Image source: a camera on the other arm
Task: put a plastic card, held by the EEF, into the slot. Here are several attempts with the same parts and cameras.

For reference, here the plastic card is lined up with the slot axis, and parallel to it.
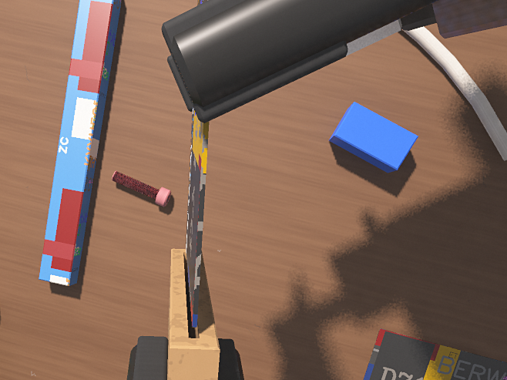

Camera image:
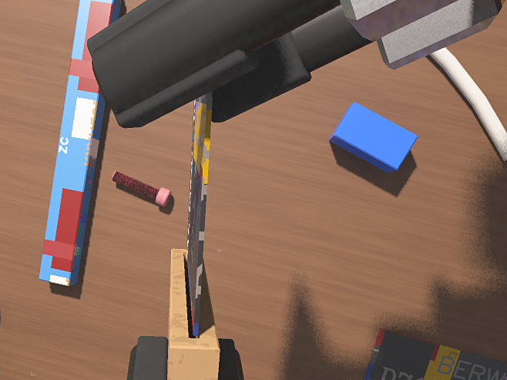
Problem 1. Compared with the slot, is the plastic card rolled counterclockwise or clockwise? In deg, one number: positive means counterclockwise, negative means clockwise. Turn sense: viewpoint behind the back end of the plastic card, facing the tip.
0
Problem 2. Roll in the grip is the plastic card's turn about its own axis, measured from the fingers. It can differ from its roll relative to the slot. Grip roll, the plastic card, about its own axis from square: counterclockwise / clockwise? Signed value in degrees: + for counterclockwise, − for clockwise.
+25
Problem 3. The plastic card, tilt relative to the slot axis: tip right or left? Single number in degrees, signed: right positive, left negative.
0
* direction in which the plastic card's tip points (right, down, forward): [-0.04, 0.94, 0.34]

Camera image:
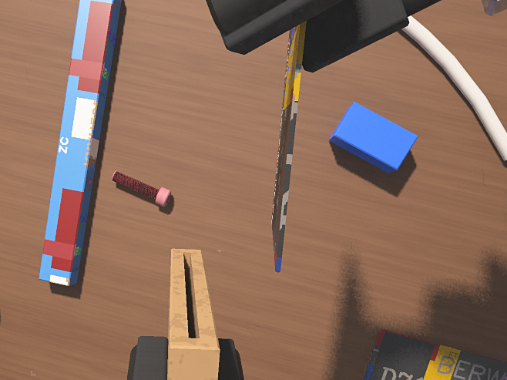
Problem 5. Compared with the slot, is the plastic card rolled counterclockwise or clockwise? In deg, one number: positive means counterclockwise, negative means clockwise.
-10
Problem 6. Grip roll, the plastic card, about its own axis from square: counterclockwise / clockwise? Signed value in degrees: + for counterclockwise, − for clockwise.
+18
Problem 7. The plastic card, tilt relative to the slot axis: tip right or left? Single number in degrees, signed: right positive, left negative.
0
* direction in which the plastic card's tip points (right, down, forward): [-0.04, 0.96, 0.29]

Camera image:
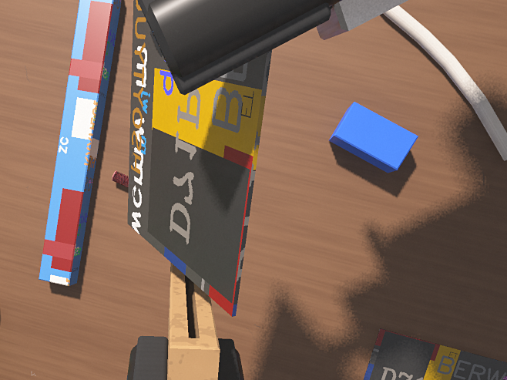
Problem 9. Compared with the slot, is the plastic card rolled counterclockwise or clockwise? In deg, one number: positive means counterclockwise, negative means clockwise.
+27
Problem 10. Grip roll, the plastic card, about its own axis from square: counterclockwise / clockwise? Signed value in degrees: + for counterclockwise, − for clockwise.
+27
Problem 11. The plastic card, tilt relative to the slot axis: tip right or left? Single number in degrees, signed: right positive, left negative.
-2
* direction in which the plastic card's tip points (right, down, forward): [-0.07, 0.90, 0.43]
